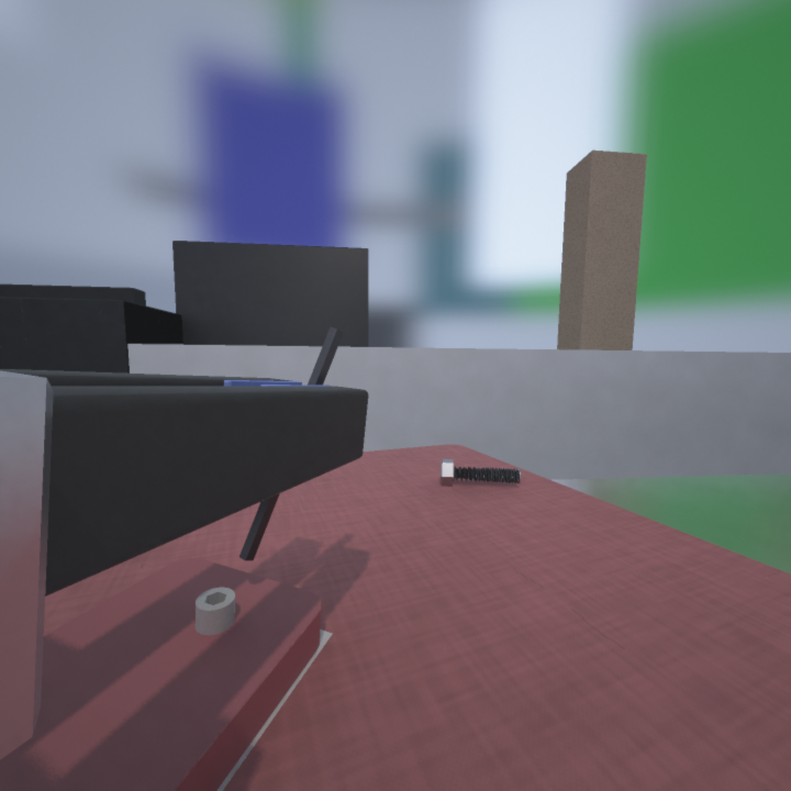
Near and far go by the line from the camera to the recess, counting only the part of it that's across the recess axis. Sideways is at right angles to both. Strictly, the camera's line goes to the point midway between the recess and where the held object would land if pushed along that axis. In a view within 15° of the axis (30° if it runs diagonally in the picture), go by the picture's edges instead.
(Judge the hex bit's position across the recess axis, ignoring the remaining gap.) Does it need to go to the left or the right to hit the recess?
left

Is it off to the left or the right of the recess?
right

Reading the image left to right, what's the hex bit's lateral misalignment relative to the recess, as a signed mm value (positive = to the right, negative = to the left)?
+7.4 mm

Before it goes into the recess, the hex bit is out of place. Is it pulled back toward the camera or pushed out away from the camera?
Pushed out

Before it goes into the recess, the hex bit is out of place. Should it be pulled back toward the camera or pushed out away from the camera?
Pulled back

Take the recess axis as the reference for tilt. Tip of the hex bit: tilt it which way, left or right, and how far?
19° to the right

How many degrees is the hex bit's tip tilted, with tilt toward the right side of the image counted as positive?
-19°
